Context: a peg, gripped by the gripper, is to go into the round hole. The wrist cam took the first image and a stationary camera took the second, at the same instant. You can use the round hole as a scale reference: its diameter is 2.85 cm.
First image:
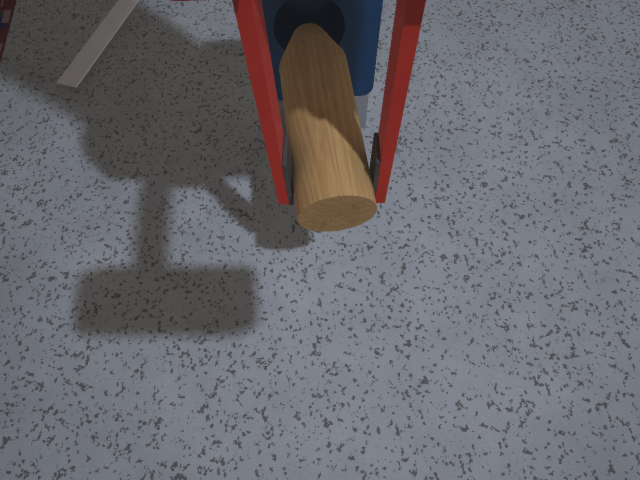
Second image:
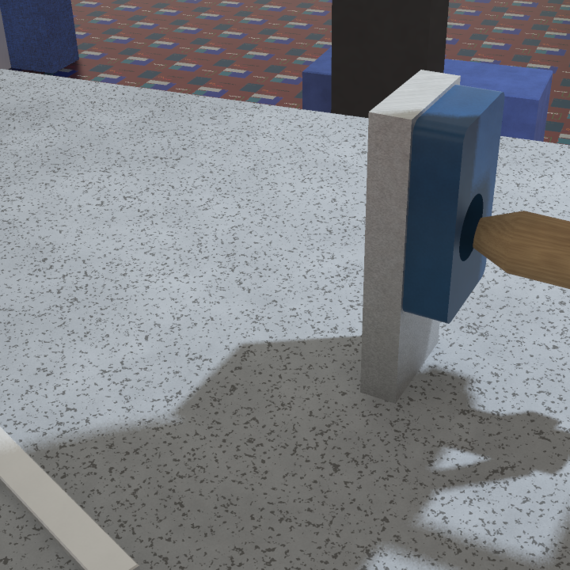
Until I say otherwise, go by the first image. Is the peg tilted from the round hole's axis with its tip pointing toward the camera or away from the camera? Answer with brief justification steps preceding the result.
If it were straight, the peg would be seen about 38° from end-on
It's seen about 42° from end-on
Its back end leans 42 - 38 = 4° away from the camera, so its tip points toward the camera
Final answer: toward

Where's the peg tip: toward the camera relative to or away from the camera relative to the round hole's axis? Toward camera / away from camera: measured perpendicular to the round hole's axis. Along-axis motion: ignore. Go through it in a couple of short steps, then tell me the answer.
The first image: tip at (308, 37), round hole at (309, 28)
The second image: tip at (477, 232), round hole at (471, 227)
Let g be the gap along the axis, d the offset away from the first image's camera, and s the offset to the right in the first image
s ≈ -0.5 mm
In the first image it looks 3.0 mm out along the axis: 0.6 g + 0.8 d = 3.0
In the second image it looks 2.9 mm out along the axis: 0.97 g + 0.12 d + 0.22 s = 2.9
Solving: g = 2.9 mm, d = 1.6 mm
Final answer: away

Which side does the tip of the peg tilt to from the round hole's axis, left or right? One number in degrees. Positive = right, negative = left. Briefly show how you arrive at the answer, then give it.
Tip at (308, 37)
50 mm back along its center line: (325, 141)
If it were straight, that would be at (313, 136)
The difference has a component of 11.7 px right
At about 2.87 px/mm, that's 11.7 / 2.87 = 4.1 mm
Its back end leans asin(4.1 / 50) = 5° that way, so its tip points left
Final answer: -5
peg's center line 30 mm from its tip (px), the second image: (551, 250)
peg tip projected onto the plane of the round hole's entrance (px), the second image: (470, 231)
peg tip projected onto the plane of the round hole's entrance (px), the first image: (308, 32)
